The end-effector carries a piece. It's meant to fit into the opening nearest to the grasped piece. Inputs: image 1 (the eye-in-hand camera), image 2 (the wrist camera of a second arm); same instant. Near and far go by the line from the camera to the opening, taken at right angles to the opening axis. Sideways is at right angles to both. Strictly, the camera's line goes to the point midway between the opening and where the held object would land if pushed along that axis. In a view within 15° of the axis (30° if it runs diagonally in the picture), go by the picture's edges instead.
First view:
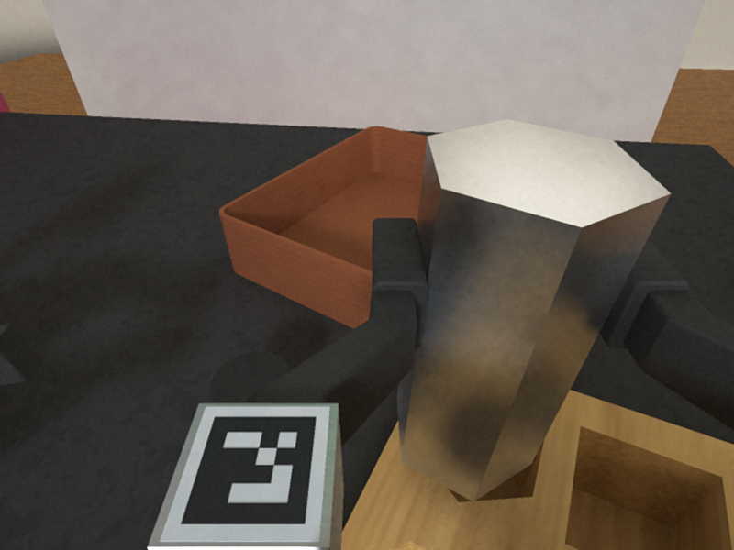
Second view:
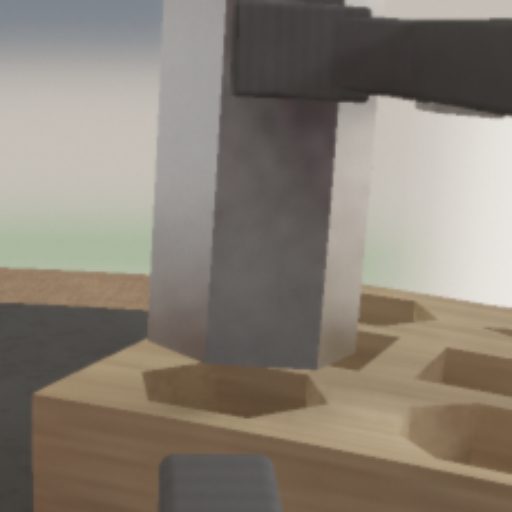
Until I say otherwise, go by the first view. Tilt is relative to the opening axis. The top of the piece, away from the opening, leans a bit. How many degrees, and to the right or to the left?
3° to the right

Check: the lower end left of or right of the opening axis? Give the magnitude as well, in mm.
left, 6 mm

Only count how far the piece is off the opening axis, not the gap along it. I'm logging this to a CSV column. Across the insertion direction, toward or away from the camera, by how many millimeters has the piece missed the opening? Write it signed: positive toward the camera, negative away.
5

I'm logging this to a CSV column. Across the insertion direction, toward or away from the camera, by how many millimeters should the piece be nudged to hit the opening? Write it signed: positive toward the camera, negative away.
-5

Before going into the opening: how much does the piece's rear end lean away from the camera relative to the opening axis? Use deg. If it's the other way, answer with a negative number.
0
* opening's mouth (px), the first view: (478, 440)
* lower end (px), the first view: (460, 428)
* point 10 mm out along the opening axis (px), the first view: (483, 421)
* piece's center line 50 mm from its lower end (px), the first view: (496, 301)
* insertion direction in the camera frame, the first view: [0.02, 0.79, 0.61]
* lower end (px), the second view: (251, 346)
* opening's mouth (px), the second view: (232, 386)
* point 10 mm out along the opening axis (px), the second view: (234, 340)
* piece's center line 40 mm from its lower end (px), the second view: (266, 144)
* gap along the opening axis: 11 mm
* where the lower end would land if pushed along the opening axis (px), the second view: (248, 398)
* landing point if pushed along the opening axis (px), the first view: (456, 449)
